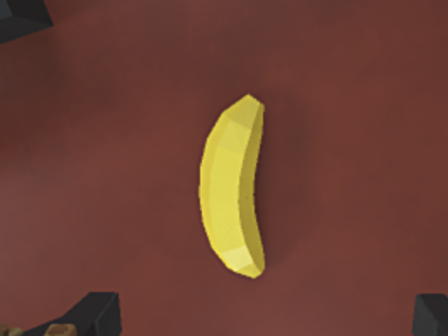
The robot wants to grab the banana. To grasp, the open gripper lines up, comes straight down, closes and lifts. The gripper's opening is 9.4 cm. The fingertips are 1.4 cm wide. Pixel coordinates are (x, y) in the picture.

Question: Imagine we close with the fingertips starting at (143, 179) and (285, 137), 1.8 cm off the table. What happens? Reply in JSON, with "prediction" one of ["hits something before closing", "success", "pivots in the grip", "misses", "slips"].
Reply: {"prediction": "slips"}
